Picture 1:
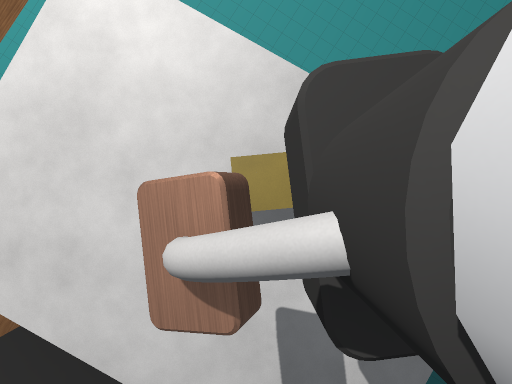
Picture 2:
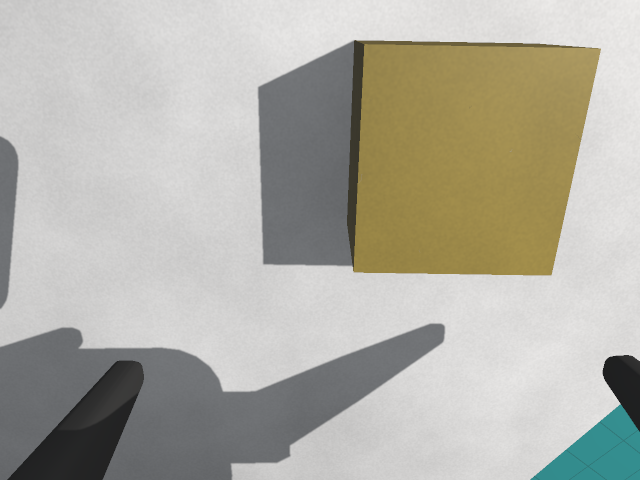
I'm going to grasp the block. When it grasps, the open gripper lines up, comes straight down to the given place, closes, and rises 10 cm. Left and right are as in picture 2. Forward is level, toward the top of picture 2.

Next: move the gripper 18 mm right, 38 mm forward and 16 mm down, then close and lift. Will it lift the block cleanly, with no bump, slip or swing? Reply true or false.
true

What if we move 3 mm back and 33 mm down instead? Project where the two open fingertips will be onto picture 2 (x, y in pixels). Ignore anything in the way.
(184, 304) and (537, 300)

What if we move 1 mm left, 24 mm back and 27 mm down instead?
(181, 382) and (529, 378)
